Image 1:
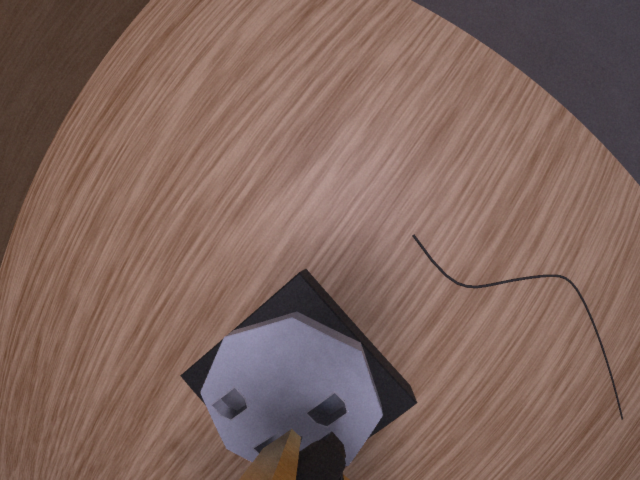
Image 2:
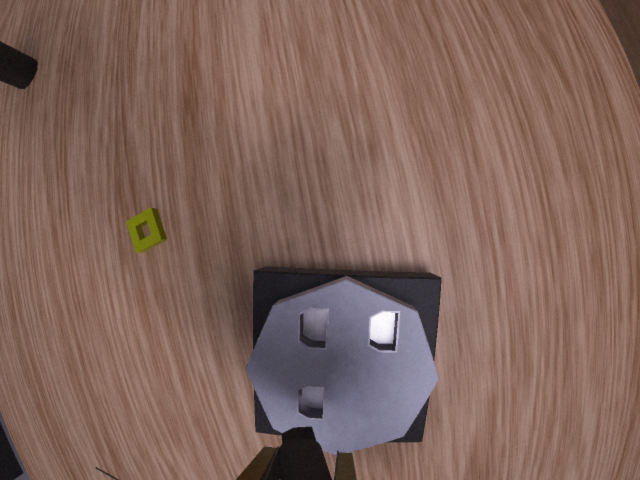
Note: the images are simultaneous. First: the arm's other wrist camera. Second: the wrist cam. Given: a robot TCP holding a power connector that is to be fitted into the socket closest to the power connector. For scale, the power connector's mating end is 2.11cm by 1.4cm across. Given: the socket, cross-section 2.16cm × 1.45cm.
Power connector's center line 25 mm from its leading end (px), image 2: (303, 477)
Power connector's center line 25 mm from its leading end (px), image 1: (308, 475)
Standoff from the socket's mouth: 44.2 mm

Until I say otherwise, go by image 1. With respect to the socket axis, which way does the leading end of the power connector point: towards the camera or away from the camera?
Away
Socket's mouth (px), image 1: (328, 411)
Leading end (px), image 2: (297, 445)

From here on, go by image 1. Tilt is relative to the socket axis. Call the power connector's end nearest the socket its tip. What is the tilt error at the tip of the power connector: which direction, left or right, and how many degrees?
Right, 12°

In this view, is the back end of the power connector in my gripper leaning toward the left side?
Yes
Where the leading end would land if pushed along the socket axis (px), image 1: (330, 411)

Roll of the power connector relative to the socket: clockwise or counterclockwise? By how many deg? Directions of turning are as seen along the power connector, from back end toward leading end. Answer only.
Counterclockwise, 2°
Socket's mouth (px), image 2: (310, 402)
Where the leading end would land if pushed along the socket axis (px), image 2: (309, 403)
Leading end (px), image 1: (324, 453)
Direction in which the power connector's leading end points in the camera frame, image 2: [-0.17, 0.00, 0.99]
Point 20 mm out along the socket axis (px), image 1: (326, 428)
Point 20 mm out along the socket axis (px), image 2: (305, 419)

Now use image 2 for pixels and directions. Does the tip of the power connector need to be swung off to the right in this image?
Yes.

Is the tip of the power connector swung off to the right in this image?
No.
